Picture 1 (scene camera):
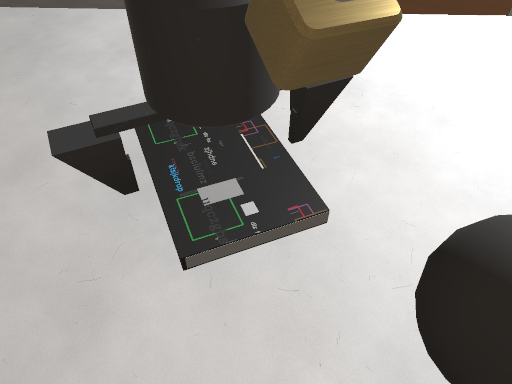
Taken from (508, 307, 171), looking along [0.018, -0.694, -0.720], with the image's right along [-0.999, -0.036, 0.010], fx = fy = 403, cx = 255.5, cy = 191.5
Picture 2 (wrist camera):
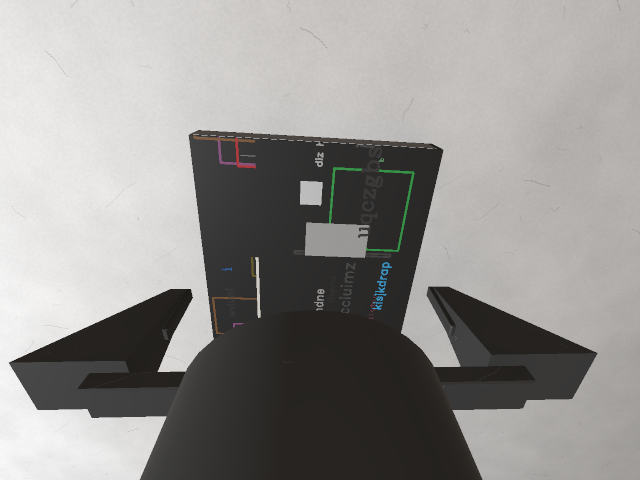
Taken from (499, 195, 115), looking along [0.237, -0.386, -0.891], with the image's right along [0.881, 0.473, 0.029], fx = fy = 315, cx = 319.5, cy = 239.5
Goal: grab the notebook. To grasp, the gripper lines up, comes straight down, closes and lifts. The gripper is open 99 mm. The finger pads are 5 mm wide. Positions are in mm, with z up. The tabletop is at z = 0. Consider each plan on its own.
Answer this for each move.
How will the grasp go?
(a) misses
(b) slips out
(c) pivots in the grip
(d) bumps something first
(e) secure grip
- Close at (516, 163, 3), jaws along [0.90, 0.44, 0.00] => e
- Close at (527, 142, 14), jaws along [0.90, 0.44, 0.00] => a
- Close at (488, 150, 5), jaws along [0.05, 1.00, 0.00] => b
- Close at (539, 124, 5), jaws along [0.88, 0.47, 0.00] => e
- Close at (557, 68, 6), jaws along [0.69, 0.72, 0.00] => b
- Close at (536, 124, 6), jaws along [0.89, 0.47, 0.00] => e
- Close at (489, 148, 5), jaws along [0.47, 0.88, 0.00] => b
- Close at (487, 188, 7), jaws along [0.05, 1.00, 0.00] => d
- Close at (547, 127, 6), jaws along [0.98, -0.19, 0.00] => d
